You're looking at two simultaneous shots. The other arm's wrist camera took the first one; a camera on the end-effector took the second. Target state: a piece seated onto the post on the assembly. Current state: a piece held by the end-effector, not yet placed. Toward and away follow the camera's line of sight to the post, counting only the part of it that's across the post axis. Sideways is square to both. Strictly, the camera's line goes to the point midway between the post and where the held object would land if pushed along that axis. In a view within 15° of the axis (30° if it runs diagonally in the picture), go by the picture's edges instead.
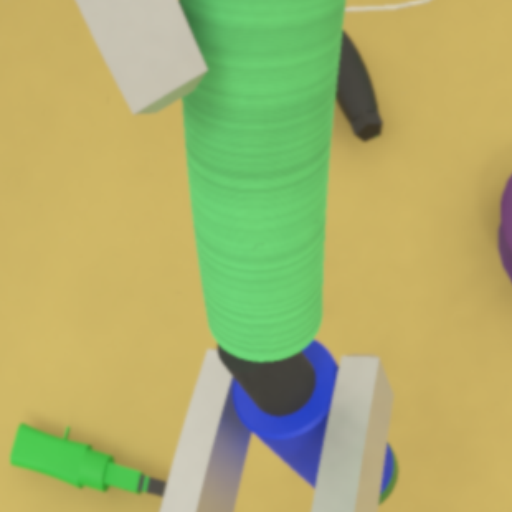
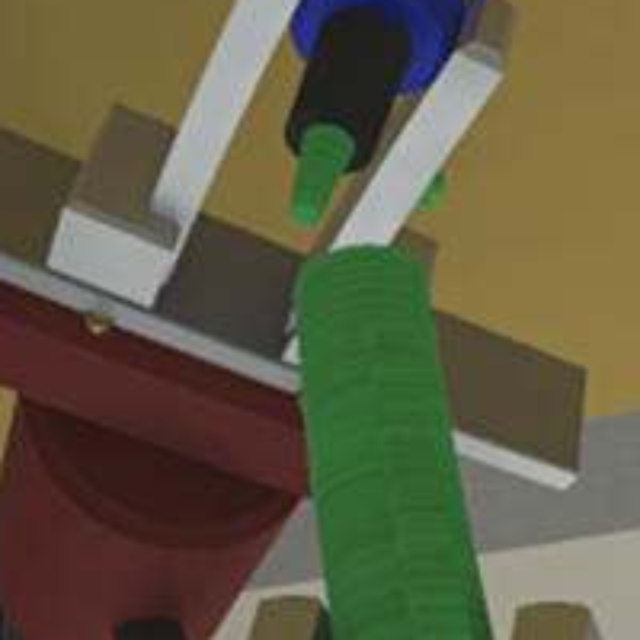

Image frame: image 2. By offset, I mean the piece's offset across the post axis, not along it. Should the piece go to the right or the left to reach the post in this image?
The left
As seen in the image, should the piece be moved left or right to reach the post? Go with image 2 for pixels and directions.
Left
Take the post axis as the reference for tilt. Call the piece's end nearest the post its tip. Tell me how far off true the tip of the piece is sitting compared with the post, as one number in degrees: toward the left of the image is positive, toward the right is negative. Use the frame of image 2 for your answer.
17°
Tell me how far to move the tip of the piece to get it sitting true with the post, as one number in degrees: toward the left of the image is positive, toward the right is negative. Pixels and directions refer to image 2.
-17°
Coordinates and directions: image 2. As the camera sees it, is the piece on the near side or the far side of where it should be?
the far side
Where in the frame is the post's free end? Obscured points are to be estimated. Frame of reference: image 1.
(221, 303)
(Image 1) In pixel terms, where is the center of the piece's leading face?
(264, 314)
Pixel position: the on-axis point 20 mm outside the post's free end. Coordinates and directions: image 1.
(155, 208)
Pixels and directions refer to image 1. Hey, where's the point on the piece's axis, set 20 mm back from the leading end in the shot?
(258, 186)
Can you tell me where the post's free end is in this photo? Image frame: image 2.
(304, 215)
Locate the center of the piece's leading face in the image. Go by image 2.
(360, 288)
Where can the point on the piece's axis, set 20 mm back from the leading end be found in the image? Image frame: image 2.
(381, 448)
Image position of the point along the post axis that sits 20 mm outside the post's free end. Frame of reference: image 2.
(253, 383)
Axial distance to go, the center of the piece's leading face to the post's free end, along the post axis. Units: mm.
3.4 mm
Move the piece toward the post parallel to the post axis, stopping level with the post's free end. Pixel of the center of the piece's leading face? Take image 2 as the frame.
(367, 262)
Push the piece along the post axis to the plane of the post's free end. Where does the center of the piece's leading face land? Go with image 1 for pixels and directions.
(274, 328)
